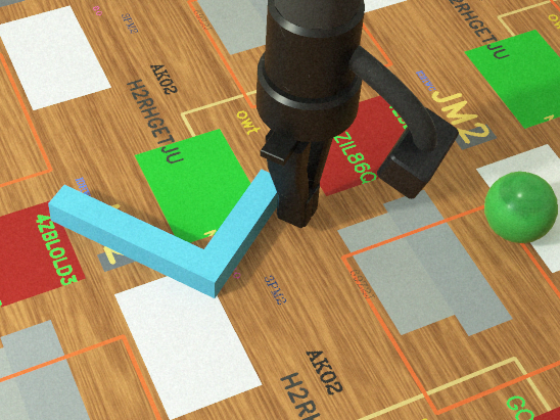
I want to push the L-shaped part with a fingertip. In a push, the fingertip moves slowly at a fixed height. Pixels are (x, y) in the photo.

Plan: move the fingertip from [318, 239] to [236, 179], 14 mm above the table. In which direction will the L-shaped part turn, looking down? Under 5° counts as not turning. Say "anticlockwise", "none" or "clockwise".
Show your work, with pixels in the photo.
In the photo, it goes mostly left.
The center of mass is at [179, 233]. Projected to the push's height, it's at [178, 228].
The push's line passes above the center of mass.
Pushing left, above the center of mass, turns it counterclockwise.
Answer: anticlockwise
